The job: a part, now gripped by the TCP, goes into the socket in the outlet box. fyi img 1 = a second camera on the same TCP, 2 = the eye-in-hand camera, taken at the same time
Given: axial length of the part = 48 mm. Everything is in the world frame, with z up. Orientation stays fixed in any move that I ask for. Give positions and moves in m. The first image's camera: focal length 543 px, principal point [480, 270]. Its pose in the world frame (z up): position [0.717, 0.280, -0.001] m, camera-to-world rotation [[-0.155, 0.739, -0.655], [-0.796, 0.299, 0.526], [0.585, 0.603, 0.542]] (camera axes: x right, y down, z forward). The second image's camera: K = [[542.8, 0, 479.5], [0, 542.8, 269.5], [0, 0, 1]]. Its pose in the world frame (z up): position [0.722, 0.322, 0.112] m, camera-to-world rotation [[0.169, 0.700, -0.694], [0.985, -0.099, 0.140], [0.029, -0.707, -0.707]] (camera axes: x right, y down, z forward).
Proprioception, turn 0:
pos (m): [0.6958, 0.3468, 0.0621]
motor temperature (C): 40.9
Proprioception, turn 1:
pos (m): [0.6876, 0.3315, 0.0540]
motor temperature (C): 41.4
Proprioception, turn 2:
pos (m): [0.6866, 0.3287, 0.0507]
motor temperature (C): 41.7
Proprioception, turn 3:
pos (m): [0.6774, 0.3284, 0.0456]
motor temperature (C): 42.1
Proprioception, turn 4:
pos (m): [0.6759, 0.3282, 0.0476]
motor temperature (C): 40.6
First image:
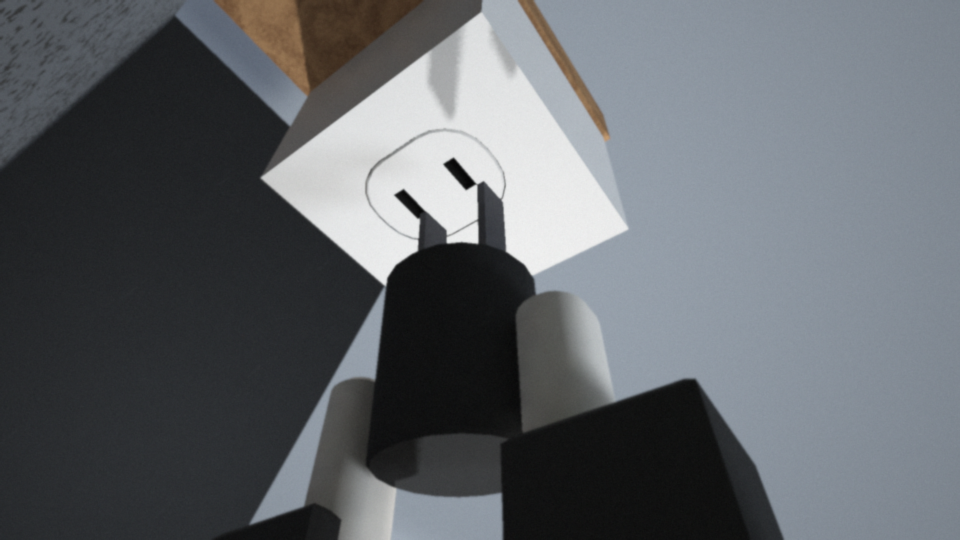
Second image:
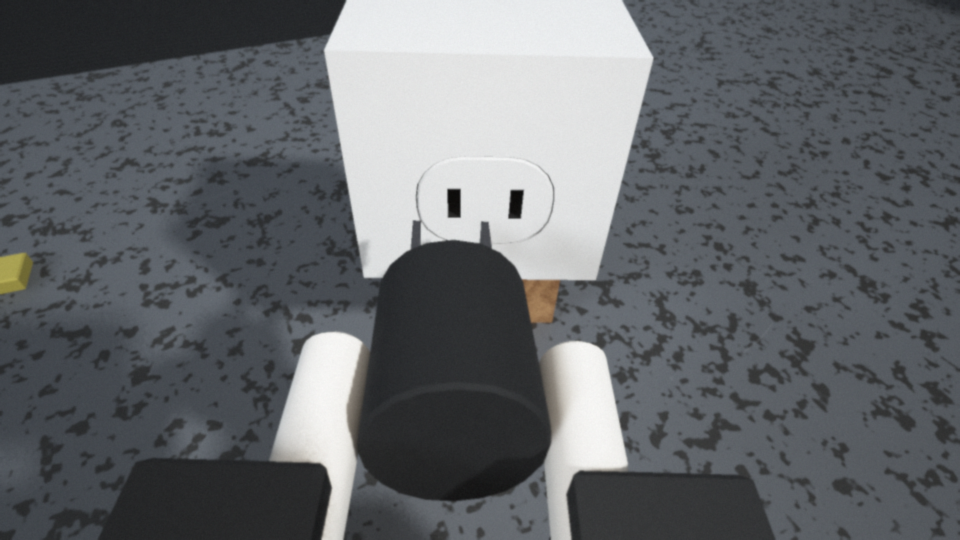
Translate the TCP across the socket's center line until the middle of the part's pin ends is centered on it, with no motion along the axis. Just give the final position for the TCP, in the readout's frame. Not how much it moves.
[0.6770, 0.3349, 0.0469]
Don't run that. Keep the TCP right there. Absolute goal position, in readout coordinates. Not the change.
[0.6759, 0.3282, 0.0476]
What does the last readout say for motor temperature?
40.6 C
